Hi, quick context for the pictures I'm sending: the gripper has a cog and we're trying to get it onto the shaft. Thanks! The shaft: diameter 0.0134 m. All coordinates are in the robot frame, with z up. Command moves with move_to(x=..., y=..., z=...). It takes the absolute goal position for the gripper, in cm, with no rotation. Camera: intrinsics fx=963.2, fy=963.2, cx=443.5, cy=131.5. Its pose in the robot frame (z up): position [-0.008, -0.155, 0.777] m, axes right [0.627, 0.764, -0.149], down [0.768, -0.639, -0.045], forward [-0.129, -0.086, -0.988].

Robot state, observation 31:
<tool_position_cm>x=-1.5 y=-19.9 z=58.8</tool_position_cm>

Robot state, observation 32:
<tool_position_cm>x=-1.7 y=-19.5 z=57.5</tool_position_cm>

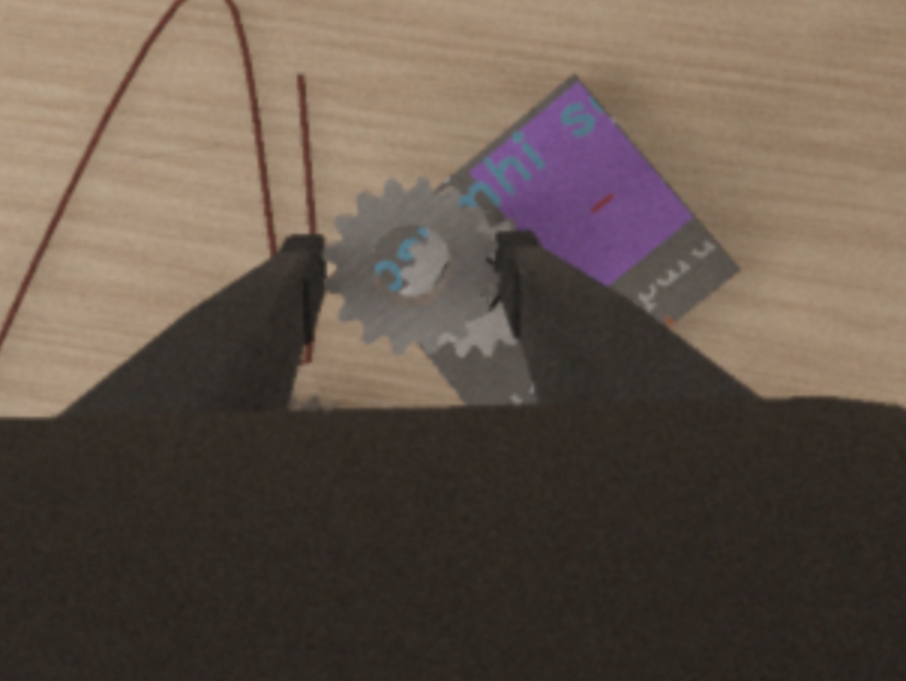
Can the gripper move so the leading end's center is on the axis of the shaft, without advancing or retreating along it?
move_to(x=-0.4, y=-19.3, z=57.5)
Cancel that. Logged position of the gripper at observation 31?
x=-1.5 y=-19.9 z=58.8
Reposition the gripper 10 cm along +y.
move_to(x=-1.7, y=-9.5, z=57.5)
